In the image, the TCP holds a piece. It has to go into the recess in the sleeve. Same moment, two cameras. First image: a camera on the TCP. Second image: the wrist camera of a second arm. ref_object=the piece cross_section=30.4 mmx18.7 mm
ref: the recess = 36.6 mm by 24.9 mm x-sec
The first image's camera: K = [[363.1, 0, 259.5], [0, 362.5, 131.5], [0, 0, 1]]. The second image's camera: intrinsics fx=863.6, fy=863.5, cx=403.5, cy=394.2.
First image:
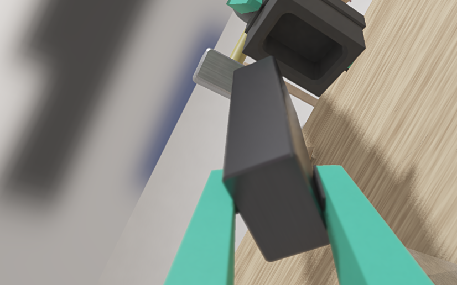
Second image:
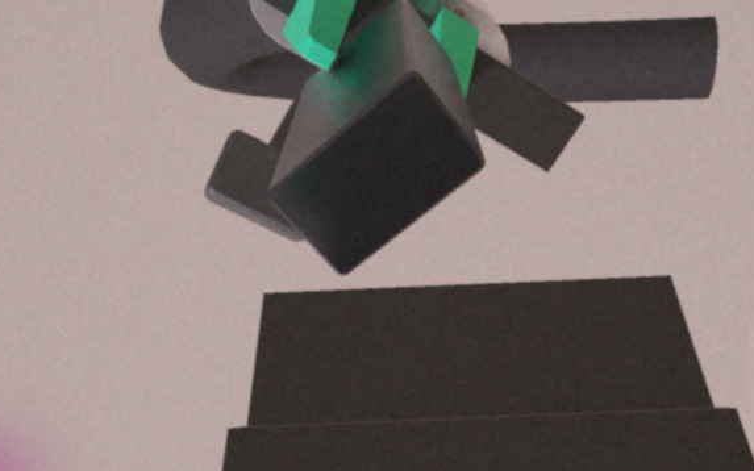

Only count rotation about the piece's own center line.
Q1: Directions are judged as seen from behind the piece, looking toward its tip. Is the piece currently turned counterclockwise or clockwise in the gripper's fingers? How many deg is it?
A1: Counterclockwise, 21 deg

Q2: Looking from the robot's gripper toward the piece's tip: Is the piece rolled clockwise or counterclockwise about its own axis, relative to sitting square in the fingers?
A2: Counterclockwise

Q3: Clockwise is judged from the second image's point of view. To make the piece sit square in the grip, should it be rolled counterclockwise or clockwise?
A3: Counterclockwise

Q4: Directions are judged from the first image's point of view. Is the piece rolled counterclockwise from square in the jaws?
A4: Yes
